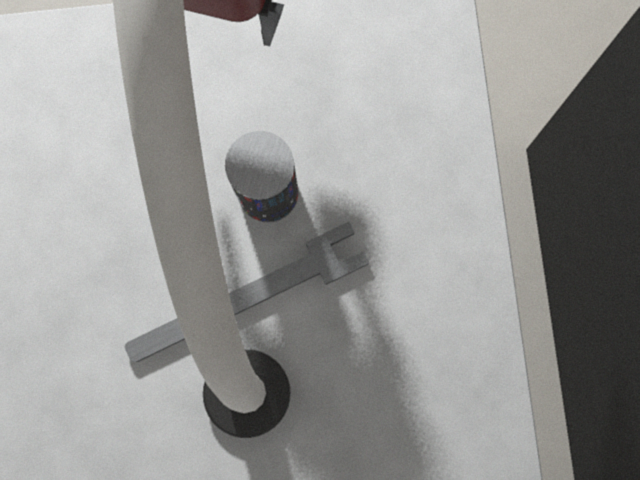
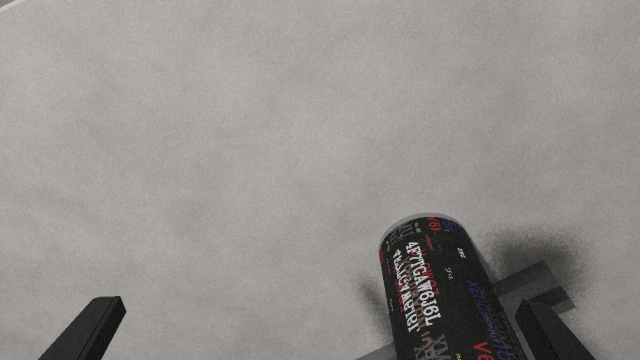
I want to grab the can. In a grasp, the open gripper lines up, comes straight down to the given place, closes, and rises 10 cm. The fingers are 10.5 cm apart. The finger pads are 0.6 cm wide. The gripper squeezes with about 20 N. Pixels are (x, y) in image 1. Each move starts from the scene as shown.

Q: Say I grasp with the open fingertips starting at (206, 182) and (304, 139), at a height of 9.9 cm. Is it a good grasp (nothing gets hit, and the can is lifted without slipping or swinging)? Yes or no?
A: Yes

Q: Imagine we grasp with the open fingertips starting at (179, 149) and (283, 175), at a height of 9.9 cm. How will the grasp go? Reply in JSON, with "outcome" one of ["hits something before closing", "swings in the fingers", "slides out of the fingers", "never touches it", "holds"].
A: {"outcome": "hits something before closing"}

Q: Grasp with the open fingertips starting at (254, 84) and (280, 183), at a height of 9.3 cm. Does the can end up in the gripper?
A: No

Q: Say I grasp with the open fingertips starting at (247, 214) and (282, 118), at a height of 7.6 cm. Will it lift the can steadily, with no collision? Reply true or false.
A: true

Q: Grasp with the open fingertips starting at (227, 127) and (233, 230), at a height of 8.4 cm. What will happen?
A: It slips out as the fingers close.

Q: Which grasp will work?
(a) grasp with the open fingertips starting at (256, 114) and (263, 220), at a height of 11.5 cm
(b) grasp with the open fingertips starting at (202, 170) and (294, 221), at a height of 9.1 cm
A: (a)

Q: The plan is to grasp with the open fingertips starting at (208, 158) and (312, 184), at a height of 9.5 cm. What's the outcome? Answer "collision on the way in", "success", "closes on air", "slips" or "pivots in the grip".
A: success

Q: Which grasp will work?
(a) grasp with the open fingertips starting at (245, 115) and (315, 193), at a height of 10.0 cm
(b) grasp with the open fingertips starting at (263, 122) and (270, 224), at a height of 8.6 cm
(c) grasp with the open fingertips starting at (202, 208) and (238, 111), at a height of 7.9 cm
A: (b)

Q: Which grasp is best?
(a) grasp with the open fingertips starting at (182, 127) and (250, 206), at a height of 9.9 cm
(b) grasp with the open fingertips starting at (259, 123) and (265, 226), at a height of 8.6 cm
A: (b)
